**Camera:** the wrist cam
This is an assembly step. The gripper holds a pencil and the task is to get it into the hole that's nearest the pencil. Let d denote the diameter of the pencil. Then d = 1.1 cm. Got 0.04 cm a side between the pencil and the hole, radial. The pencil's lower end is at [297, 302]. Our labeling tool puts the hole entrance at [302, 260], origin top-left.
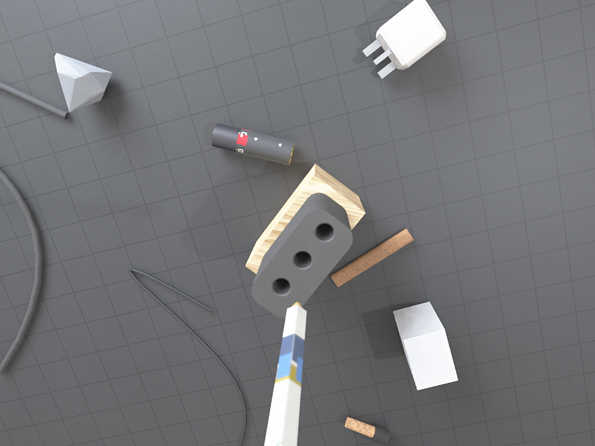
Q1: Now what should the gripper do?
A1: It's lined up and straight, so push it straight in.
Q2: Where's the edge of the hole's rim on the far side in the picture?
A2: [301, 268]
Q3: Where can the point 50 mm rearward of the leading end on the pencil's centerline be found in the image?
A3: [292, 351]
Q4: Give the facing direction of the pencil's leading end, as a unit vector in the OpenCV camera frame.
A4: [0.05, -0.25, 0.97]
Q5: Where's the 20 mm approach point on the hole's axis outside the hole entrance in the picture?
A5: [301, 270]
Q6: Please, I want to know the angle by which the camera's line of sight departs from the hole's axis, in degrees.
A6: 19°
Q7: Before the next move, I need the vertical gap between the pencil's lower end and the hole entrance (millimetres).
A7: 67.4 mm
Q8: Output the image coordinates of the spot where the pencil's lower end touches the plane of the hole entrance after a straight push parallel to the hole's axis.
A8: [302, 260]
